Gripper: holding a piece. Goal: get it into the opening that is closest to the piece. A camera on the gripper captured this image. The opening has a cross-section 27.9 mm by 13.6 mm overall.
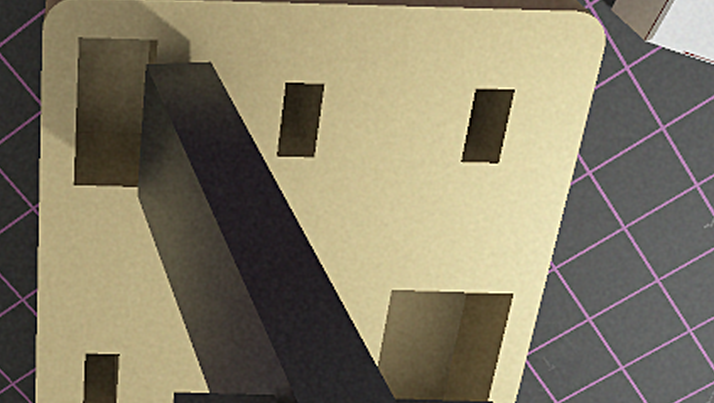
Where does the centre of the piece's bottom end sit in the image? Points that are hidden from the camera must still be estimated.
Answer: (171, 127)
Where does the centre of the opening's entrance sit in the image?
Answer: (114, 114)
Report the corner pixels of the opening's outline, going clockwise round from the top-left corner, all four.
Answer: (78, 37), (157, 39), (147, 187), (73, 185)
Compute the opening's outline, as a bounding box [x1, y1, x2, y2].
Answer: [73, 37, 157, 187]
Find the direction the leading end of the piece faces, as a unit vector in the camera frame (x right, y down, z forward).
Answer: [-0.12, -0.59, 0.80]
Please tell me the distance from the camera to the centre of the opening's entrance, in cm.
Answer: 23.6 cm
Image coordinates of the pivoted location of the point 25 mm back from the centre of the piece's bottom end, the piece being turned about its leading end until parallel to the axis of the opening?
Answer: (179, 186)
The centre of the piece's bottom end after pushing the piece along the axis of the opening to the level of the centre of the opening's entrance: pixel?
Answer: (171, 123)
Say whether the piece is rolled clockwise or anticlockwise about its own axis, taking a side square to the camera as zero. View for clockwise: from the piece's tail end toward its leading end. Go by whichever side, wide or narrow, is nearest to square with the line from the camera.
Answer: clockwise
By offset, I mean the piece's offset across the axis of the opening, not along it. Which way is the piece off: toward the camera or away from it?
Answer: Away from the camera, 2.7 mm.
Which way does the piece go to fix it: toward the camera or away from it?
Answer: Toward the camera, 2.7 mm.
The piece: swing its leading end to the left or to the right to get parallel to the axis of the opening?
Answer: right
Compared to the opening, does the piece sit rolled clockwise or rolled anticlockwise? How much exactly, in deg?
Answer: 0 degrees
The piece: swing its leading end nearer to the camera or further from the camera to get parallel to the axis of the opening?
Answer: further
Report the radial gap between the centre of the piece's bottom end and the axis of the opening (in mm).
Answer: 10.3
